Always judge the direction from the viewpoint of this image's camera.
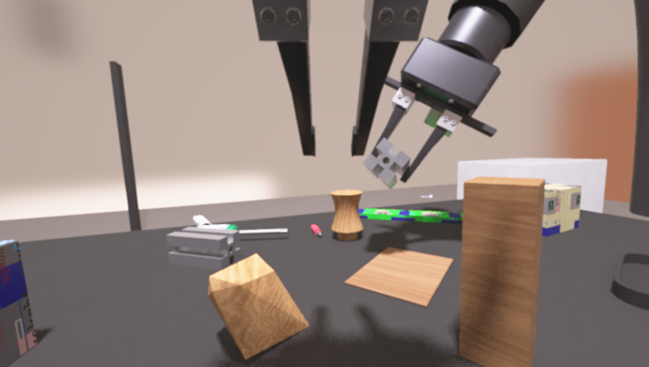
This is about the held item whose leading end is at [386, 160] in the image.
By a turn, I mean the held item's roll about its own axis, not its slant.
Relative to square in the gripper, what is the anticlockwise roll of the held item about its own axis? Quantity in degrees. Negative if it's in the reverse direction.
-8

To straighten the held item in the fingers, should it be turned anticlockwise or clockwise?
anticlockwise

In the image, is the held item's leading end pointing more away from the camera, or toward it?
toward
